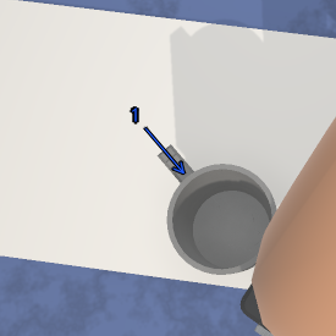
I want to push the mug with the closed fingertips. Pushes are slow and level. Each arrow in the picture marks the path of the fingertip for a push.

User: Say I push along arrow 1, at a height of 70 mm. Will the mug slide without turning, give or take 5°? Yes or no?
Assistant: Yes
